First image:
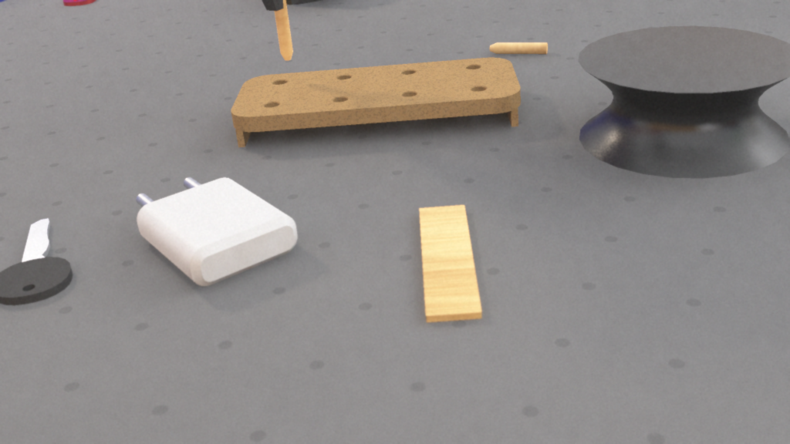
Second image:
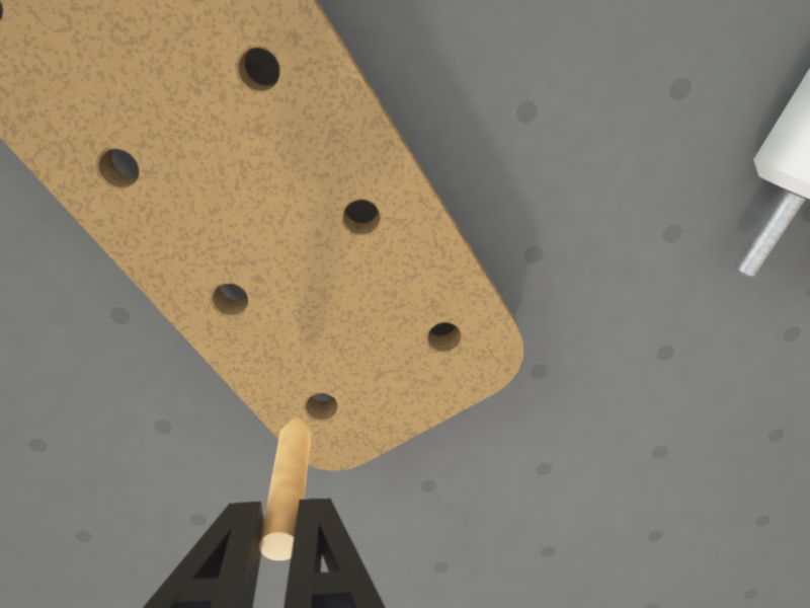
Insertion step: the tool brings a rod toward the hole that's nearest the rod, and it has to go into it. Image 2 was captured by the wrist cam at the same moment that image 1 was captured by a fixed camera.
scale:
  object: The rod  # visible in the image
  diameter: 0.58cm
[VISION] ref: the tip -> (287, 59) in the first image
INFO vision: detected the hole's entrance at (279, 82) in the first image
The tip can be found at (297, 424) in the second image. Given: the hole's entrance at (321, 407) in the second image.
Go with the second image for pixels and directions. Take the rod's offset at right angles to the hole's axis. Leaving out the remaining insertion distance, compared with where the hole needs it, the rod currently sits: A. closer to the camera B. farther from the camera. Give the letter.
A

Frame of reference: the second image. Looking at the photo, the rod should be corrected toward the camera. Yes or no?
No
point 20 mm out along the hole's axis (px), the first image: (273, 39)
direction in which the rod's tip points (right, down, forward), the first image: [0.08, 0.88, 0.46]
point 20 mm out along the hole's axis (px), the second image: (315, 473)
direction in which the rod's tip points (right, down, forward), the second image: [-0.06, -0.44, 0.89]
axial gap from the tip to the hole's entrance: 9.9 mm
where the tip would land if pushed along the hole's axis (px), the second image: (301, 394)
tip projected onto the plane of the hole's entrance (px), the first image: (290, 80)

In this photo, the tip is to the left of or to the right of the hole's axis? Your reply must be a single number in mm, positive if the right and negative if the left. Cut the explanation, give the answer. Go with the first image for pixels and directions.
5.1

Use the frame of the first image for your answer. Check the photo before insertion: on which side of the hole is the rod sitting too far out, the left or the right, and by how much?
The right, 5.1 mm
